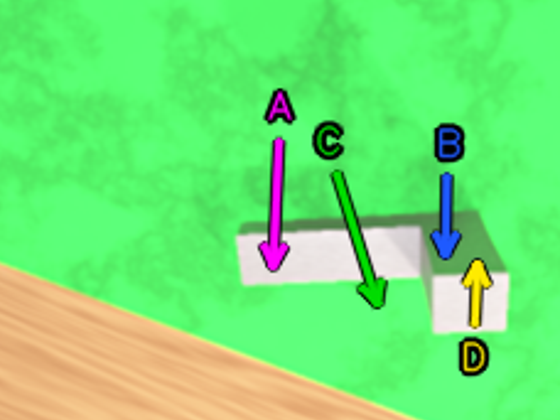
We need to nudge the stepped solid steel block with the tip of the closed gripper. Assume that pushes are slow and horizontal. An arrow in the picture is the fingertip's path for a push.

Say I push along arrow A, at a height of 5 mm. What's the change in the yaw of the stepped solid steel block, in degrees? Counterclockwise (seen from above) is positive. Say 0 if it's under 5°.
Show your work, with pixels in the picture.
The push goes from (279, 141) to (273, 265).
In the picture, it goes mostly down.
The center of mass is at (400, 258). Projected to the push's height, it's at (398, 243).
The push's line passes left of the center of mass.
Pushing down, left of the center of mass, turns it counterclockwise.
Answer: 24
